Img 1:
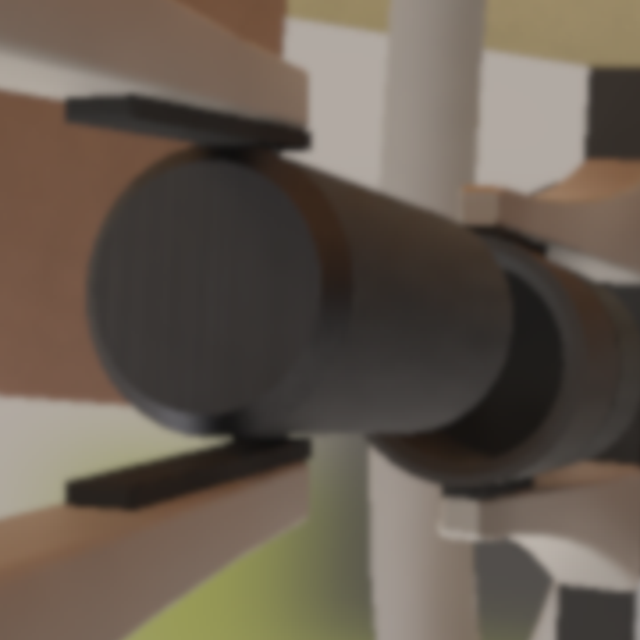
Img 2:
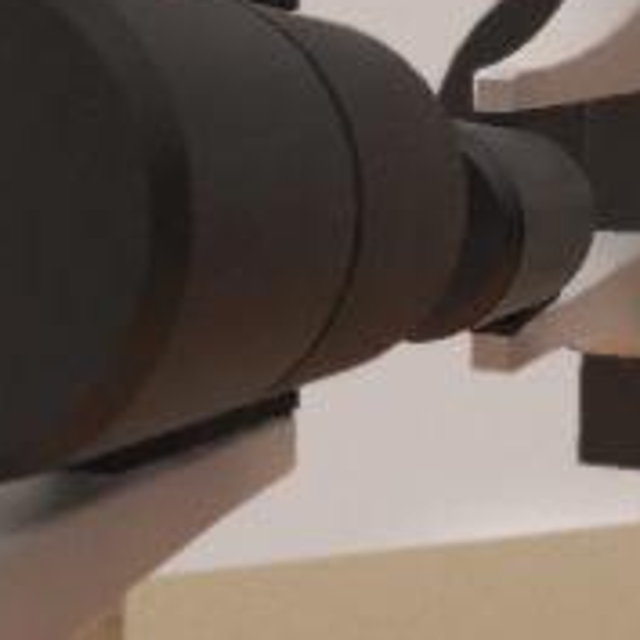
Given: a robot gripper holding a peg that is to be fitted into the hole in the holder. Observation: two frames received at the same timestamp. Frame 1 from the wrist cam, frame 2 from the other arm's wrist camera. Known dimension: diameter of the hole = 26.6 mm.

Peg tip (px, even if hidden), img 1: [409, 320]
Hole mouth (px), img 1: [459, 360]
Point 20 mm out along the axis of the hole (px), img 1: [416, 356]
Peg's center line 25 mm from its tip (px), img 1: [323, 306]
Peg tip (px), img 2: [407, 229]
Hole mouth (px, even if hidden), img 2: [293, 197]
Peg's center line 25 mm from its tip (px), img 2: [463, 223]
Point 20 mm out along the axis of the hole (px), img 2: [368, 194]
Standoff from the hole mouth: 28 mm
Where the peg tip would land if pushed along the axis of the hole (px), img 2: [307, 241]
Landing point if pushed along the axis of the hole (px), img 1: [471, 330]
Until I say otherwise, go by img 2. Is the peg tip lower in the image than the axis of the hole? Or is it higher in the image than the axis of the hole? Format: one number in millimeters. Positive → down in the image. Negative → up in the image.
+4
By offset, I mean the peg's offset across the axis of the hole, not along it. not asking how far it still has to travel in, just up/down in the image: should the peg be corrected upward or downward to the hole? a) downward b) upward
b
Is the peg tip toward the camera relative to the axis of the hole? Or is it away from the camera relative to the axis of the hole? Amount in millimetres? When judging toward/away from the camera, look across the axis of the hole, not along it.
1 mm toward
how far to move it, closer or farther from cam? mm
farther, 1 mm
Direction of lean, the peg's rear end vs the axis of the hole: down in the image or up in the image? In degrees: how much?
0°
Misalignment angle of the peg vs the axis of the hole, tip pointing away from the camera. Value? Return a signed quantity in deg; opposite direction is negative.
-3
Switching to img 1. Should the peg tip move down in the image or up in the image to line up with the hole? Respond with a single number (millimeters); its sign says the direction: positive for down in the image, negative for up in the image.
+4
